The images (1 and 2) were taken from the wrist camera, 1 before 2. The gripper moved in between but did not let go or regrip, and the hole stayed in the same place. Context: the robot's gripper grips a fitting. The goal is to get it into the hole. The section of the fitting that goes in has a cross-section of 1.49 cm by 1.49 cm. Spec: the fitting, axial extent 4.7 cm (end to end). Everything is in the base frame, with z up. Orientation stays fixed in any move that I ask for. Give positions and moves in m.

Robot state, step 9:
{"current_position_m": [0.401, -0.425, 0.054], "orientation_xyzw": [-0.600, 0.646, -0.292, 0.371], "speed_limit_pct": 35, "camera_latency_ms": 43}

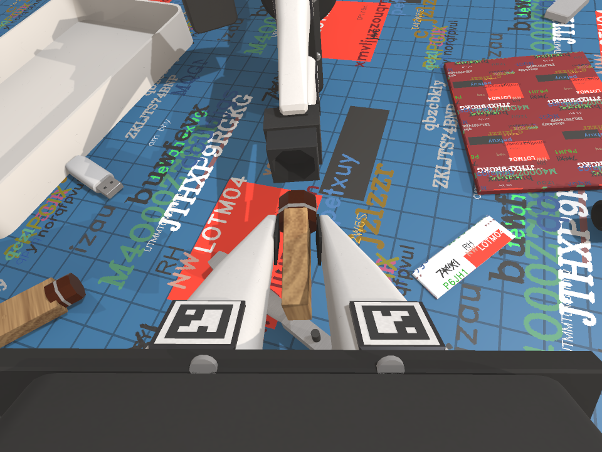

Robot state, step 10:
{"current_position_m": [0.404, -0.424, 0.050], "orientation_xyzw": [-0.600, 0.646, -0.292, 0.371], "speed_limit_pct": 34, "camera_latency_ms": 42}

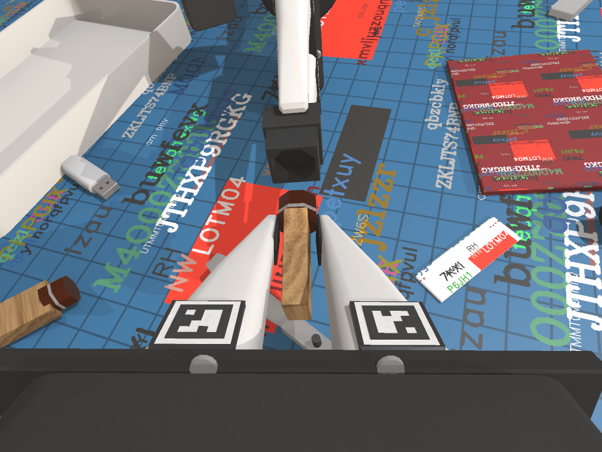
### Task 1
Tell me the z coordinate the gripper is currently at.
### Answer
0.050
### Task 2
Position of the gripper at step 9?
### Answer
[0.401, -0.425, 0.054]
